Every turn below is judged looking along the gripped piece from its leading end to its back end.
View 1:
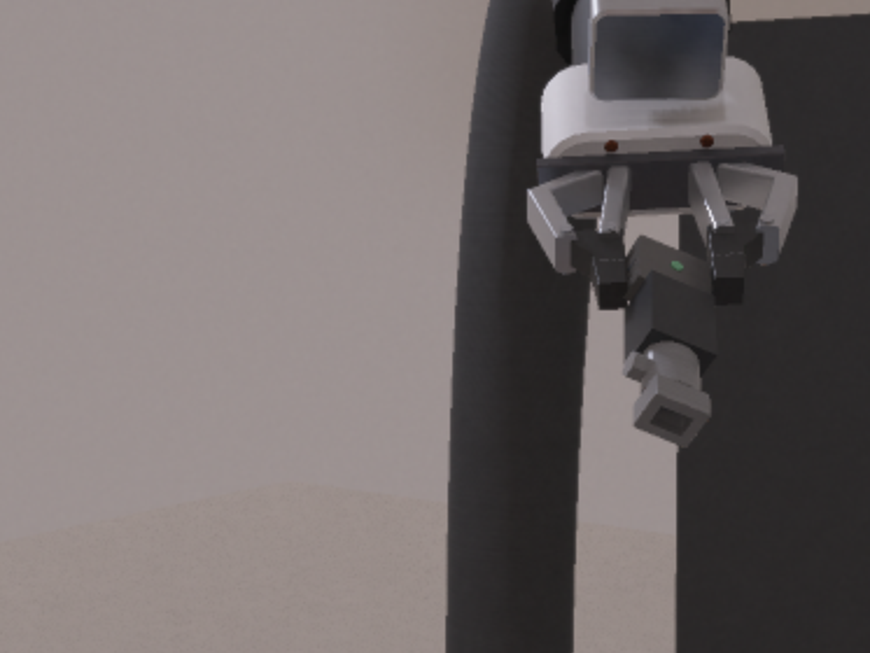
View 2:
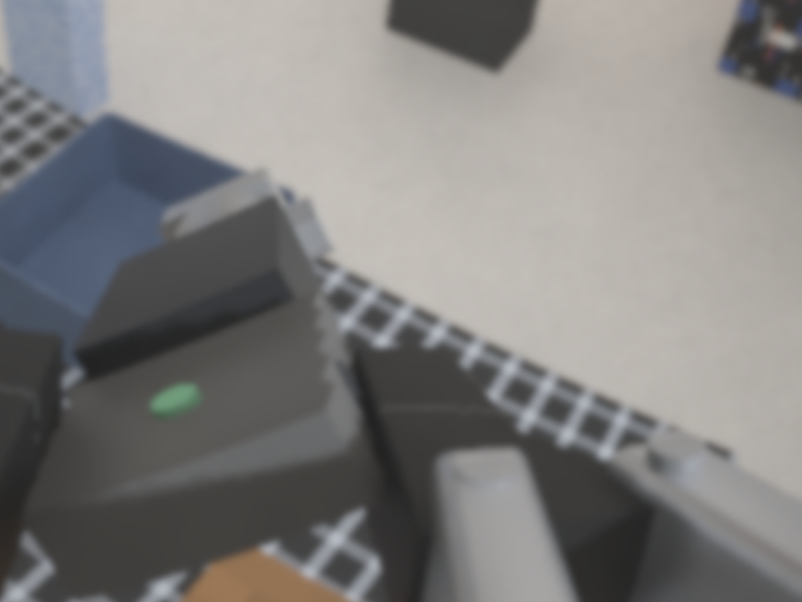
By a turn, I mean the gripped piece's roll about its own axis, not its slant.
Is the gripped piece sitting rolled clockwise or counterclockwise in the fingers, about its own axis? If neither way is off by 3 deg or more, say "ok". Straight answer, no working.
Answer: clockwise

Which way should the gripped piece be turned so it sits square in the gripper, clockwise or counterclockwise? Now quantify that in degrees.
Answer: counterclockwise, 28 deg
